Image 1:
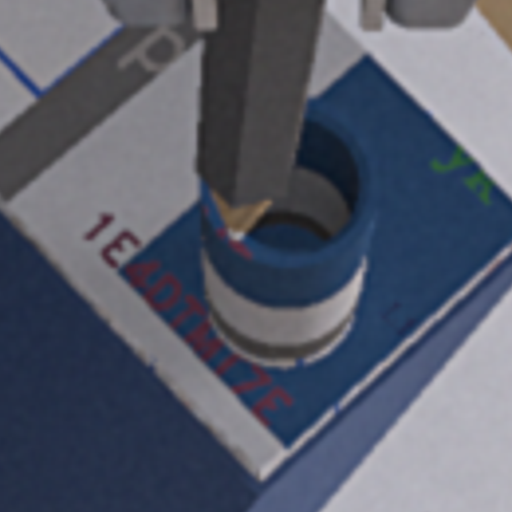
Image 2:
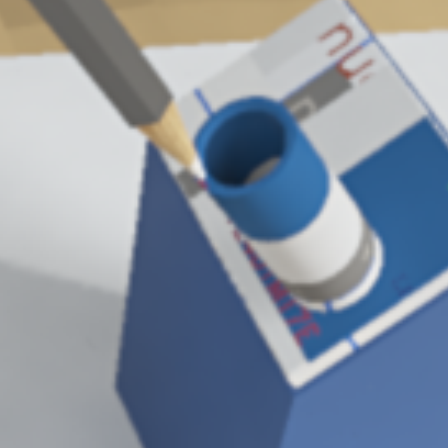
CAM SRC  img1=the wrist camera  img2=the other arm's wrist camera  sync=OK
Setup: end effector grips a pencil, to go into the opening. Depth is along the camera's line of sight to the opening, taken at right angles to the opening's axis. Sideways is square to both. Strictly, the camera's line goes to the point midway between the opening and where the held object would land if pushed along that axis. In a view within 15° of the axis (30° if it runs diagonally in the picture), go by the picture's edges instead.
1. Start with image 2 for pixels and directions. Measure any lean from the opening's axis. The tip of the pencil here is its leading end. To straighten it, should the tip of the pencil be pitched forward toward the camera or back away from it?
The tip should be pitched forward toward the camera.
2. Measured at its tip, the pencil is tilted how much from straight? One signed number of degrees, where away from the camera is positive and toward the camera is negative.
+1.7°
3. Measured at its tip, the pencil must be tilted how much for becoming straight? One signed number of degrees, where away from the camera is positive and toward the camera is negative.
-1.7°
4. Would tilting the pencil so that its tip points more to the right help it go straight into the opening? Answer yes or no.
yes
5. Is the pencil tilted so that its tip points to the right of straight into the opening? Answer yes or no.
no
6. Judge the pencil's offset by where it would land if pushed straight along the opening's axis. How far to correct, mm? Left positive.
-9 mm
